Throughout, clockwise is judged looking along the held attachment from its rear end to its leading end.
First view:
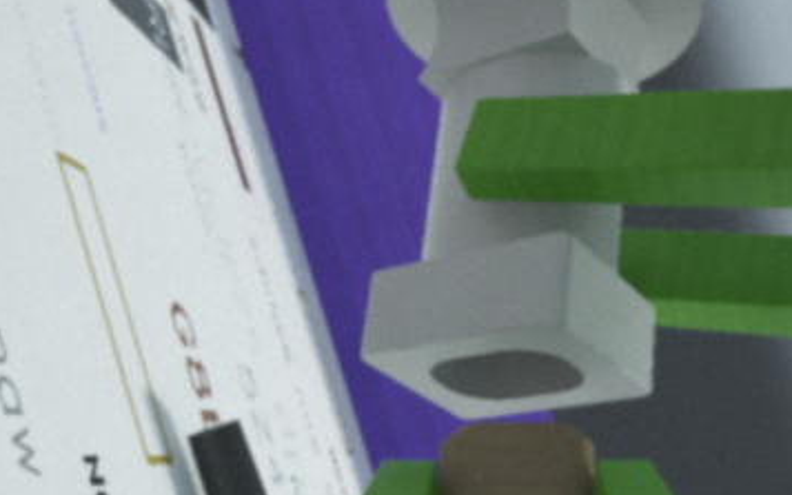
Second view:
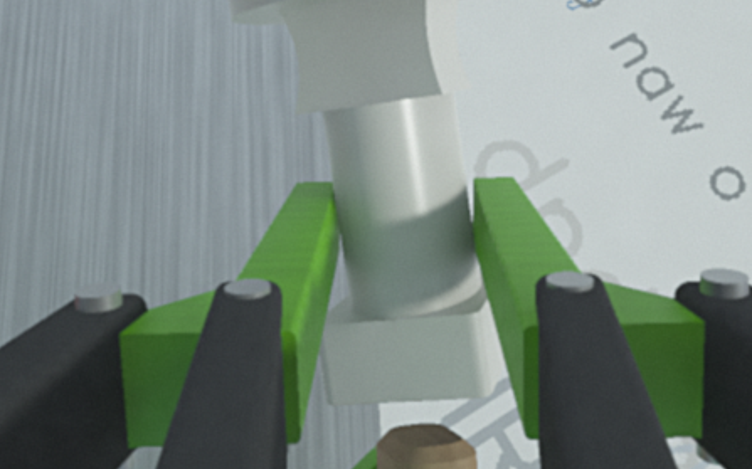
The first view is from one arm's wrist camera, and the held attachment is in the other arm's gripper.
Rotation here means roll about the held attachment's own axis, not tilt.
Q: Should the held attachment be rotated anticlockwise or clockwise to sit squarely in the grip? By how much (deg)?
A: anticlockwise, 14 degrees
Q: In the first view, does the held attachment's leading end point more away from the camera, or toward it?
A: toward
